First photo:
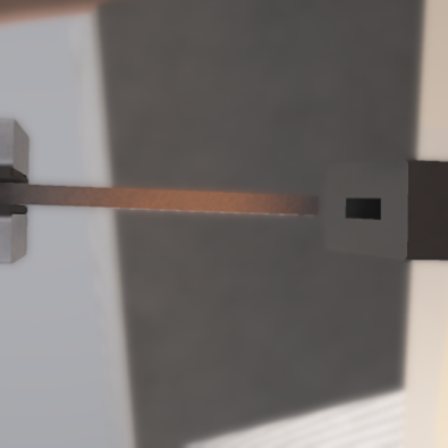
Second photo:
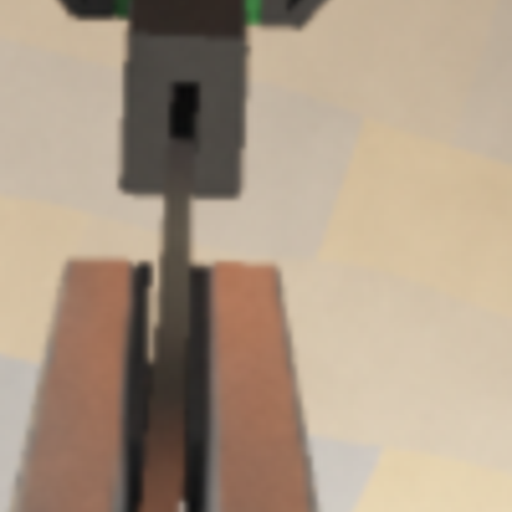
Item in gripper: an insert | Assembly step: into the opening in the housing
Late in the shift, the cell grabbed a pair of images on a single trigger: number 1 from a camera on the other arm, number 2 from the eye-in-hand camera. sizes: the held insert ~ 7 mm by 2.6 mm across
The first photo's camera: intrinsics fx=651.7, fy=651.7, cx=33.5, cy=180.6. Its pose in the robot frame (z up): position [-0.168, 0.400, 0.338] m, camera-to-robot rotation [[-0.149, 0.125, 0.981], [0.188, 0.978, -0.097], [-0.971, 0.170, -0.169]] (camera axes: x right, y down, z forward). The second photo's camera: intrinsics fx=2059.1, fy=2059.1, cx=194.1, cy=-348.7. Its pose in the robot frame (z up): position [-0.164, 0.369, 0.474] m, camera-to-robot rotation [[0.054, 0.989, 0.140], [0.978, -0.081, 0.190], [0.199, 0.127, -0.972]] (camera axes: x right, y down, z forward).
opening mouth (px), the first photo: (362, 208)
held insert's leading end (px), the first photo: (304, 206)
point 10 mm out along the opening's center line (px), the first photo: (292, 206)
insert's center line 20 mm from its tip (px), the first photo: (162, 200)
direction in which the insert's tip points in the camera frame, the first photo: [0.99, 0.04, 0.15]
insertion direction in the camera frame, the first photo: [0.99, 0.03, 0.15]
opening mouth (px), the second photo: (183, 117)
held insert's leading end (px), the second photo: (180, 174)
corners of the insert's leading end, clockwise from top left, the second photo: (168, 139), (195, 140), (193, 209), (166, 208)
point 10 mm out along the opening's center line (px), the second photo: (183, 156)
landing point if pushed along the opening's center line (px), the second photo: (181, 149)
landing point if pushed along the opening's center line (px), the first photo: (347, 207)

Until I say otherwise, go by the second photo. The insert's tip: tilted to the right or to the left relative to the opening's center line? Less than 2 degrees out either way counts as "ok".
ok

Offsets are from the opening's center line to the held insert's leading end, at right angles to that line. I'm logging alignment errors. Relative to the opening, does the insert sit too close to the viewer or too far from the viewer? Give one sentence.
It sits too far from the viewer.

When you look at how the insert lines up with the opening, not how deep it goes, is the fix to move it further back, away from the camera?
No
